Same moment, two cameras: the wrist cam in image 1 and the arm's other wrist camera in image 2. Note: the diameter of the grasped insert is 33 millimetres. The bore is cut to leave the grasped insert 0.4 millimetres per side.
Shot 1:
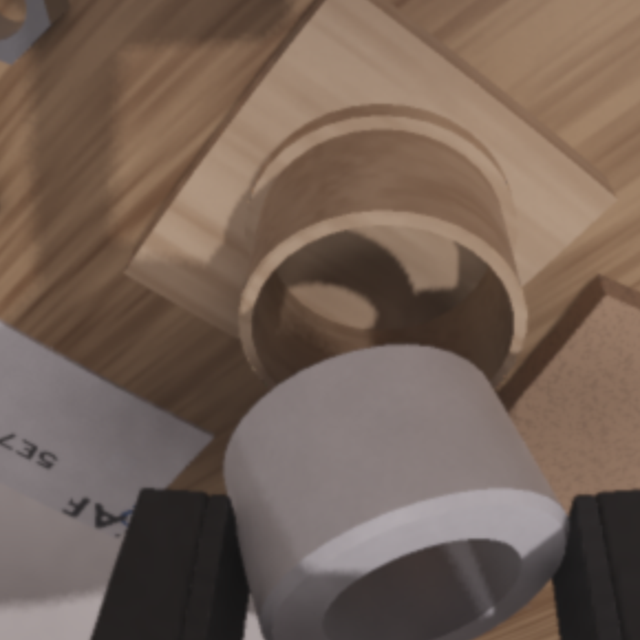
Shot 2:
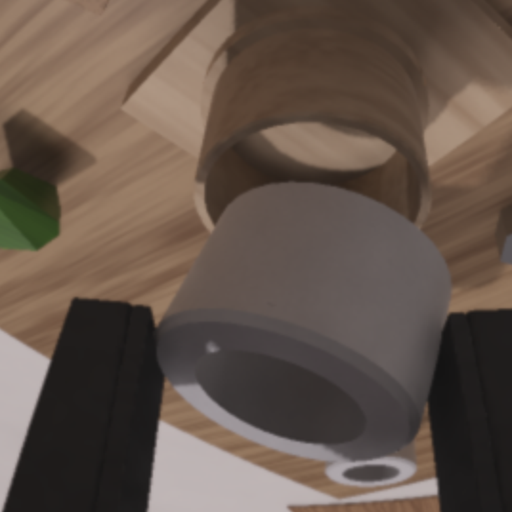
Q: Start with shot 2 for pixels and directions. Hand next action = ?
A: Swing the grasped insert's rear end 17° right, pivoting on its leading end. Shift the grasped insert 2.6 mm left and 3.8 mm to the far side. Then push it straight in.
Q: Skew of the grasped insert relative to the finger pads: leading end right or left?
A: right
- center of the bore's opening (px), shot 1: (383, 335)
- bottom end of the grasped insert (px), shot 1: (364, 452)
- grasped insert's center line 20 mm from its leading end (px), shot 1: (423, 596)
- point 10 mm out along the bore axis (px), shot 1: (384, 392)
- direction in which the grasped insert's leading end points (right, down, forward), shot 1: [-0.32, -0.55, 0.77]
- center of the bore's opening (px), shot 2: (312, 205)
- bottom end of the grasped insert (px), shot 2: (329, 273)
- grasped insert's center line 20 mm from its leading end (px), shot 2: (279, 398)
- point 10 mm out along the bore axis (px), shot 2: (311, 255)
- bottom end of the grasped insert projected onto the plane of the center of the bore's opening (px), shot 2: (329, 188)
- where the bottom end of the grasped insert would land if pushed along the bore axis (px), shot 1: (365, 358)
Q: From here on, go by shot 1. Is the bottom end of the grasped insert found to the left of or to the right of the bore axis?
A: left
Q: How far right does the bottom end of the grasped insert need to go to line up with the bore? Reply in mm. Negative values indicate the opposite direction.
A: 2.3
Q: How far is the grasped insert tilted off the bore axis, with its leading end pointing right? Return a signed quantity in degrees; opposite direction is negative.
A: -17
